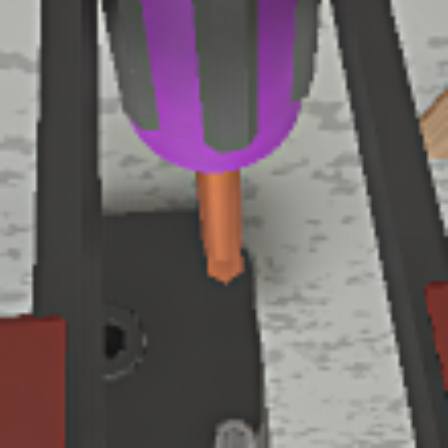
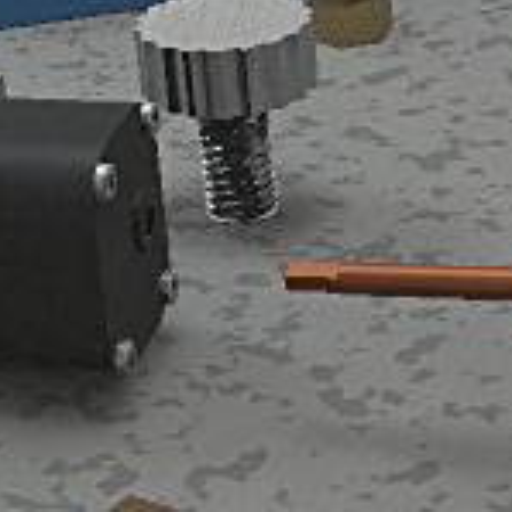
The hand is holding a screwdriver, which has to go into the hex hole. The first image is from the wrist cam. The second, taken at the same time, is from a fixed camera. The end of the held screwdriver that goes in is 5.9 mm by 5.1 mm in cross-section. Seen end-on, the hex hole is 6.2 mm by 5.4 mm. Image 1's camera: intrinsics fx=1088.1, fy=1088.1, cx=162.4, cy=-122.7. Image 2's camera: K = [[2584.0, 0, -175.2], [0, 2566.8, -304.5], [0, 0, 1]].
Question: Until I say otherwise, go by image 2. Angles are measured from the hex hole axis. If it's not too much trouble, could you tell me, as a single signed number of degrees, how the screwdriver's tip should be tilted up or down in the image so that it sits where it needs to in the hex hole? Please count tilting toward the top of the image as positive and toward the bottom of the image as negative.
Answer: +2°

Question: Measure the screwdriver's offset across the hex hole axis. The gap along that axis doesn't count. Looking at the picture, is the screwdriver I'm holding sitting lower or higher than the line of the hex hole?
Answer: lower

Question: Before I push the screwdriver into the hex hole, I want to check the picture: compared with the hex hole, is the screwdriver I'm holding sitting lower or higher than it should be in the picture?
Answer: lower

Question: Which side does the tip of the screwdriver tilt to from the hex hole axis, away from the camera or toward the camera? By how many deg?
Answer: away, 2°

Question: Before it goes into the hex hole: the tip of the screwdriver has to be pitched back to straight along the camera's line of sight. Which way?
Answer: Toward the lens

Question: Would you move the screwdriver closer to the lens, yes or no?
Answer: No

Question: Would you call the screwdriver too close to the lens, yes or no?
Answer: Yes

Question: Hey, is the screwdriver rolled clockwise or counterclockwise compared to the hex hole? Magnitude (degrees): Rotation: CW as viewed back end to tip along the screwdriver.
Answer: Hard to tell from this view: somewhere between 20° clockwise and 10° counterclockwise. I'd look again from closer, or from another side.
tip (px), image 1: (224, 264)
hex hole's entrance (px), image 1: (109, 339)
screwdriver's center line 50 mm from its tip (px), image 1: (214, 114)
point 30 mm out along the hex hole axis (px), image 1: (85, 273)
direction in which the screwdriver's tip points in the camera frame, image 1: [0.07, 0.63, 0.77]
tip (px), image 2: (287, 276)
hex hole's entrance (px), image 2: (150, 221)
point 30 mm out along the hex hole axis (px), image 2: (302, 229)
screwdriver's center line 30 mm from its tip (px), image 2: (452, 282)
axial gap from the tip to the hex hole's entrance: 32.4 mm
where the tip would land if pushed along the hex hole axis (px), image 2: (117, 266)
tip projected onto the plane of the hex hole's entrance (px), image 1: (232, 337)
